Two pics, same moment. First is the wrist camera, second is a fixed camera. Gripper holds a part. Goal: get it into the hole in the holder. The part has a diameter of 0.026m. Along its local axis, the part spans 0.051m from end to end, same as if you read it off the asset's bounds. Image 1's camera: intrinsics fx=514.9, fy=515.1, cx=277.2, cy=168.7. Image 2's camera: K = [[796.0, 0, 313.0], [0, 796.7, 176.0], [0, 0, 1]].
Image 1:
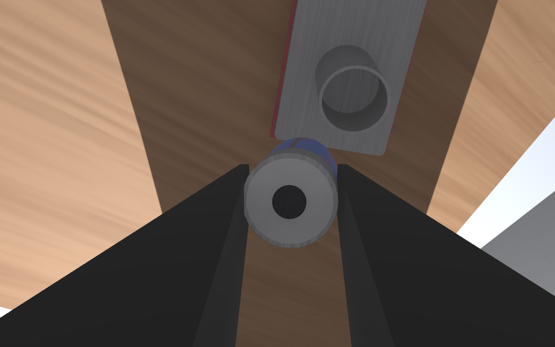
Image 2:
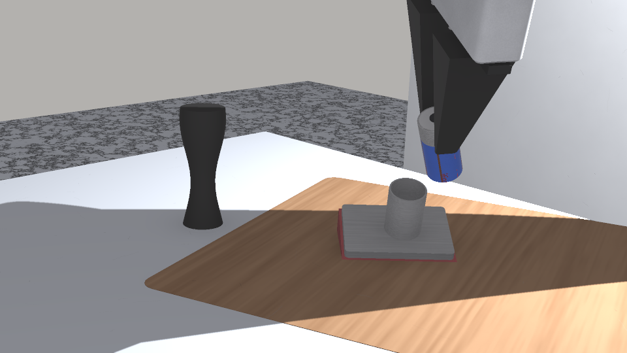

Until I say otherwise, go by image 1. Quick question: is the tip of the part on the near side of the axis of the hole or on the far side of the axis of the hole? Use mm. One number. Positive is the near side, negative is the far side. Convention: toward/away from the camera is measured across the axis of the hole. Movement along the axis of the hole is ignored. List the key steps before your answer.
Image 1: tip at (301, 172), hole at (354, 100)
Image 2: tip at (444, 169), hole at (408, 189)
Let g be the gap along the axis, d the offset away from image 1's camera, and s the offset to the right in image 1
s ≈ -24.8 mm
In image 1 it looks 17.7 mm out along the axis: 0.32 g + 0.93 d + 0.17 s = 17.7
In image 2 it looks 17.8 mm out along the axis: 0.79 g + 0.33 d + 0.51 s = 17.8
Solving: g = 33.5 mm, d = 12.0 mm
Answer: -12.0
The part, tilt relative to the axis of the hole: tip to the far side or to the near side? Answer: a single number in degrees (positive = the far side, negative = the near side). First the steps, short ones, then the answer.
Tip at (301, 172)
50 mm back along its center line: (289, 201)
If it were straight, that would be at (303, 251)
The difference has a component of 47.3 px to the near side
At about 3.19 px/mm, that's 47.3 / 3.19 = 14.8 mm
Its rear end leans asin(14.8 / 50) = 17° that way, so its tip points to the far side
Answer: 17
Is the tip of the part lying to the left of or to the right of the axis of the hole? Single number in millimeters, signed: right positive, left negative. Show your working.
Tip at (301, 172), hole at (354, 100)
Gap along the axis ≈ 33.5 mm
Pushed straight in, it lands at (299, 138)
Its miss has a component of 60.3 px left
Scale that way ≈ 2.43 px/mm
Offset = 60.3 / 2.43 = 24.8 mm
Answer: -24.8
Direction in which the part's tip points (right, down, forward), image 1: [0.11, -0.15, 0.98]
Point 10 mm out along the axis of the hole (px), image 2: (409, 178)
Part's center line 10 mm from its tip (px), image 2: (442, 160)
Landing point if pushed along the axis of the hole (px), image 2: (437, 205)
